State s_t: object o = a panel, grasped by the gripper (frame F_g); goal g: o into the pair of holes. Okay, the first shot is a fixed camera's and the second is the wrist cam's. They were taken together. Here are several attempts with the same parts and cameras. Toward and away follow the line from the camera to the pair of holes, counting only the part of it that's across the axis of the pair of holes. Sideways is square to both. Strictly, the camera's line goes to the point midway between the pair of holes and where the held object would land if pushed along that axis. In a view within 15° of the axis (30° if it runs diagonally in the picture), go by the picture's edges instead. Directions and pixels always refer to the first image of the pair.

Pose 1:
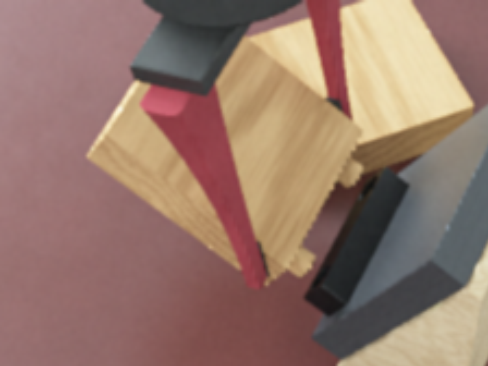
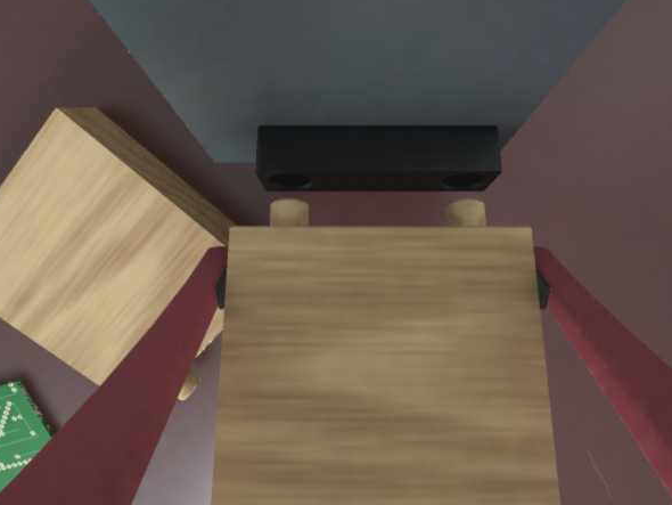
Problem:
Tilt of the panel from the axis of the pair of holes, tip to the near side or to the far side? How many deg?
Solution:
0°

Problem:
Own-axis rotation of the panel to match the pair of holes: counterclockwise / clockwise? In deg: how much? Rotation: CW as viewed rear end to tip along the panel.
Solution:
0°

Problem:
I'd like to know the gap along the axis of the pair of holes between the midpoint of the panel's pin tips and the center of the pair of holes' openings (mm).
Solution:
5.0 mm

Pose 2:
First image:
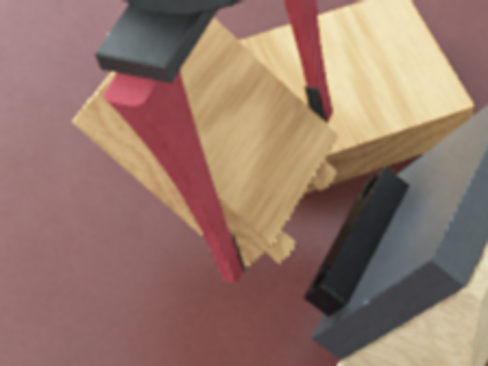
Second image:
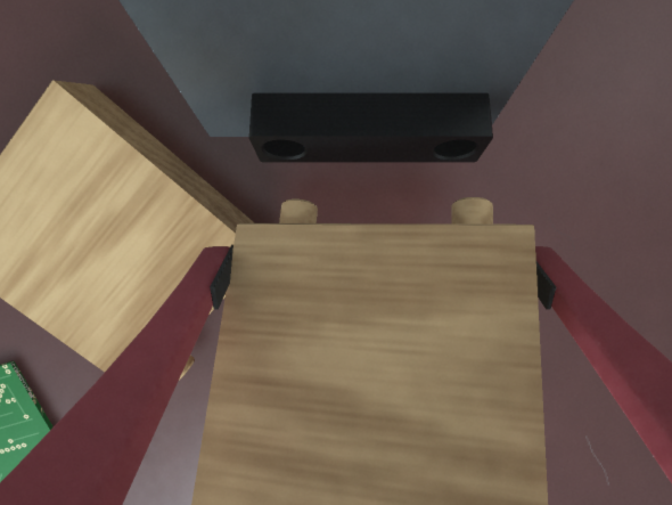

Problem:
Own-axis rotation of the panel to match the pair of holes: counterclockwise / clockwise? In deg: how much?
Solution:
Clockwise, 13°

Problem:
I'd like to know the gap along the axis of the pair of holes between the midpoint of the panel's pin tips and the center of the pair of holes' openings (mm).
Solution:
12.1 mm

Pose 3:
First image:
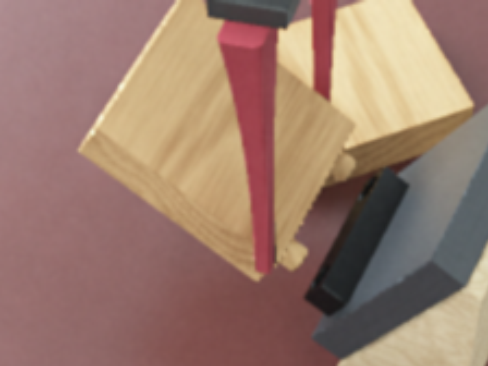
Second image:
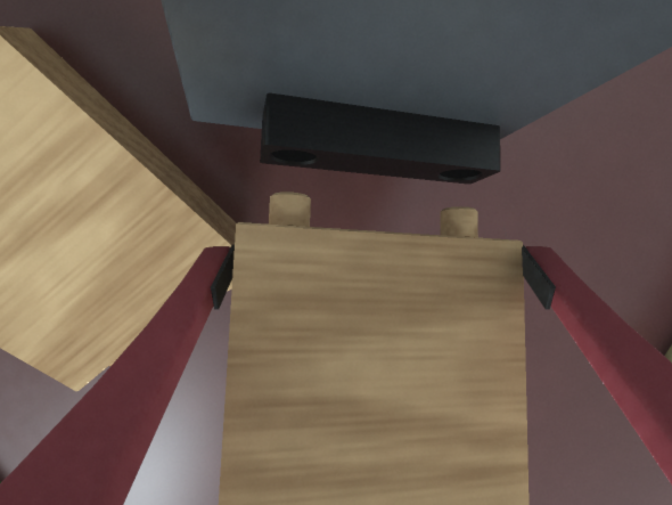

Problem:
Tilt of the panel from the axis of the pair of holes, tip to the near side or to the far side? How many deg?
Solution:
0°

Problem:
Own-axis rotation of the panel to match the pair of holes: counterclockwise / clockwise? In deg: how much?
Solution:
0°

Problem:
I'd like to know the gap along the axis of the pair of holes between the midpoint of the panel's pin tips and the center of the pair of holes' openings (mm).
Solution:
8.0 mm
